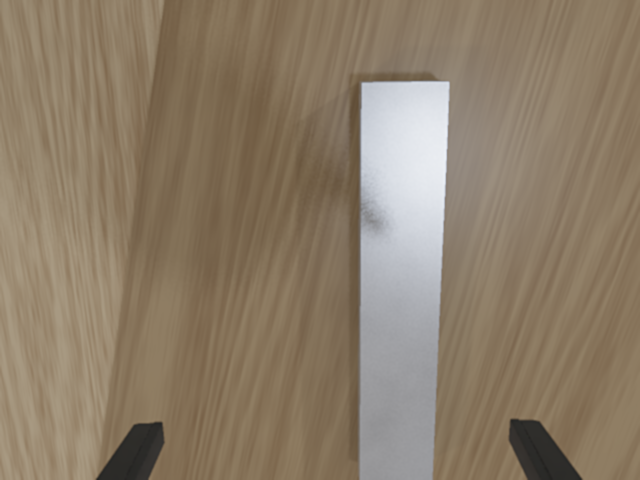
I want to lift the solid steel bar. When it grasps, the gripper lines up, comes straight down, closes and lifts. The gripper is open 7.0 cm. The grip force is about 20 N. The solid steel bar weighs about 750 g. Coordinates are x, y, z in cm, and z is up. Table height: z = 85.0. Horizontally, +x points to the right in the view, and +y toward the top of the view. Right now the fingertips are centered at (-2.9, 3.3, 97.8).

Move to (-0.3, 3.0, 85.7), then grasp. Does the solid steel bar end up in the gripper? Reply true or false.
true
